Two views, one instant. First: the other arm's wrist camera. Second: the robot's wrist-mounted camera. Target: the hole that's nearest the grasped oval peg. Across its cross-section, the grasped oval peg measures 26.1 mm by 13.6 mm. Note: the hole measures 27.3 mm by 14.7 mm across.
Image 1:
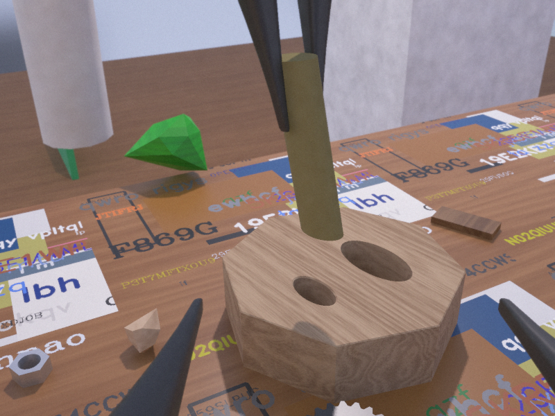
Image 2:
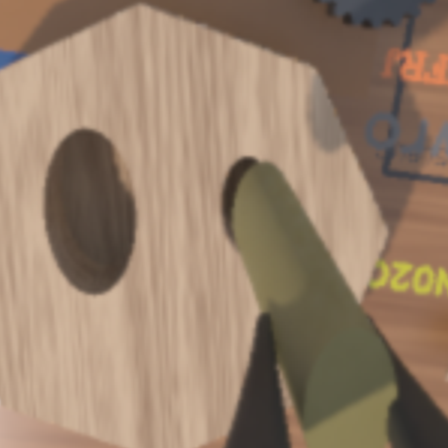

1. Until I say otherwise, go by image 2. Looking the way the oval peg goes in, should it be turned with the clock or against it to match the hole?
Against it
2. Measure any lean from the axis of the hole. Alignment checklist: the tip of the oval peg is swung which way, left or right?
left
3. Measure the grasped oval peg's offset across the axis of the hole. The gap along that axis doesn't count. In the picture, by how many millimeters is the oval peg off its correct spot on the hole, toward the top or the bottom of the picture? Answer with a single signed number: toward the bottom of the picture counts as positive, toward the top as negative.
-5.9 mm
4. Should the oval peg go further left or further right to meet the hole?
left
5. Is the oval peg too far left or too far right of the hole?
right
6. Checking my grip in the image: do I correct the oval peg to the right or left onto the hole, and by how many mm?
Left, 1.1 mm
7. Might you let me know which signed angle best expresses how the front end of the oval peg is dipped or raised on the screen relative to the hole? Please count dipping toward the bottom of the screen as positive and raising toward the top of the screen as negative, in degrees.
-8°
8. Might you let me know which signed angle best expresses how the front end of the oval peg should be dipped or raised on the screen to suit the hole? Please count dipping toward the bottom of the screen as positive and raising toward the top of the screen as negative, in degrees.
+8°
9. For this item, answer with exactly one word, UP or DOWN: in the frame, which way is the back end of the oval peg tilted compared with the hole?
DOWN
